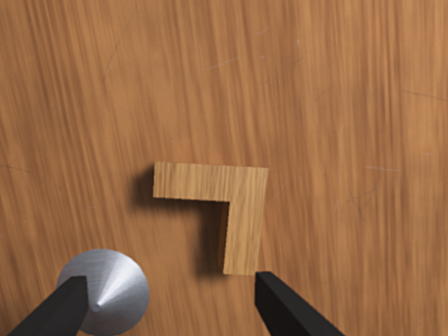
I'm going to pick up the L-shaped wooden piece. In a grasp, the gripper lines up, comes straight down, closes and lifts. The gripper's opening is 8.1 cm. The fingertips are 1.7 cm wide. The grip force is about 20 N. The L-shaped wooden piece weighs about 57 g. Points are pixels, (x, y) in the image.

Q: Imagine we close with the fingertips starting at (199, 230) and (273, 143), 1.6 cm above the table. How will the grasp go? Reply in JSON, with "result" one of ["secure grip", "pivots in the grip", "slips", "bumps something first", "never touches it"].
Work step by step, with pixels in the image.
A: Way in: clear.
The fingers overlap it by 1.5 cm from their tips.
Width at the pads: 4.2 cm
Once gripped, the pads press on it about 20° from head-on.
Weight: about 57 g
Center of mass: (220, 203), 1.5 cm horizontally from the middle of where it's gripped
The pads can hold that.
Answer: {"result": "secure grip"}
